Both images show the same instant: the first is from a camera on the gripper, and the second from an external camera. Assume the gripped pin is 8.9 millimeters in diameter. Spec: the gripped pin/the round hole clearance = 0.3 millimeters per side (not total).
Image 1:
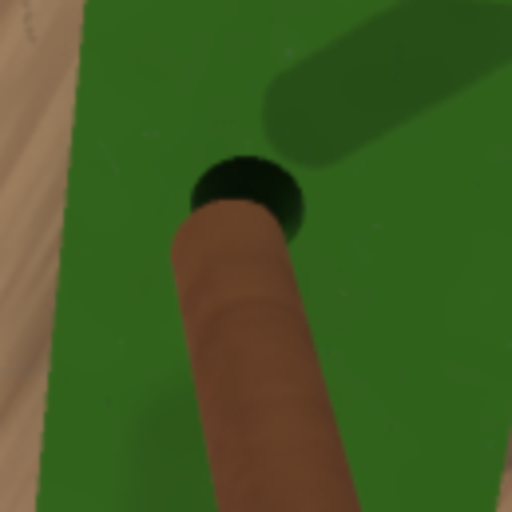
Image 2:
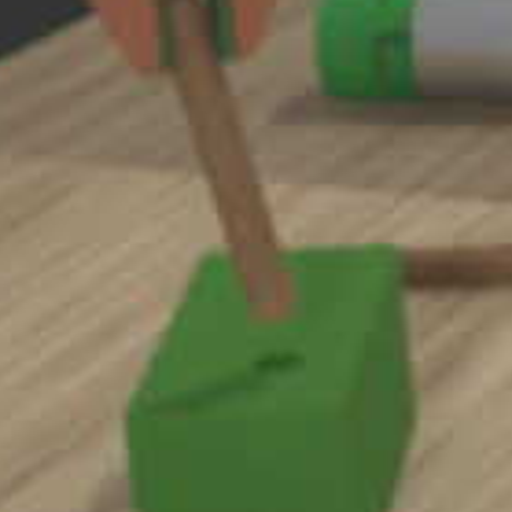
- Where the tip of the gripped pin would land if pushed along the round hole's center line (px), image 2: x=282, y=367
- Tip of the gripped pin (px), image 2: x=275, y=312
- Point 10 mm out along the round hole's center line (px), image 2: x=271, y=312
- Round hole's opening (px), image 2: x=277, y=362
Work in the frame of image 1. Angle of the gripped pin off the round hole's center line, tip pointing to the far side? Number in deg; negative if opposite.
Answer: -1
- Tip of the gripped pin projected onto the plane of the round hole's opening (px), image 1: x=235, y=180
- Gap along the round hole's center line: 10.8 mm
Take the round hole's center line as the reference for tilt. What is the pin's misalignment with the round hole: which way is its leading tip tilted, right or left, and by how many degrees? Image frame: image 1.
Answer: Left, 11 degrees
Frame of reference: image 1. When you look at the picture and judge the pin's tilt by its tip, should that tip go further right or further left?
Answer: The tip should go further right.
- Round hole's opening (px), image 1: x=247, y=208
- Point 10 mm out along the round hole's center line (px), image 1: x=241, y=272
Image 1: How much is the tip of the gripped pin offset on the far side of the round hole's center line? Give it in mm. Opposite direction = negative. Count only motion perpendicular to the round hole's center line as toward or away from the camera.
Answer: -2.4
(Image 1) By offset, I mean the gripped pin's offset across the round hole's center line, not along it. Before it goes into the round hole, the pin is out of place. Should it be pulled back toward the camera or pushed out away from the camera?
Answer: Pushed out
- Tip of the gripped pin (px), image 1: x=227, y=249
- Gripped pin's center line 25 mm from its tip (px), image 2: x=235, y=188
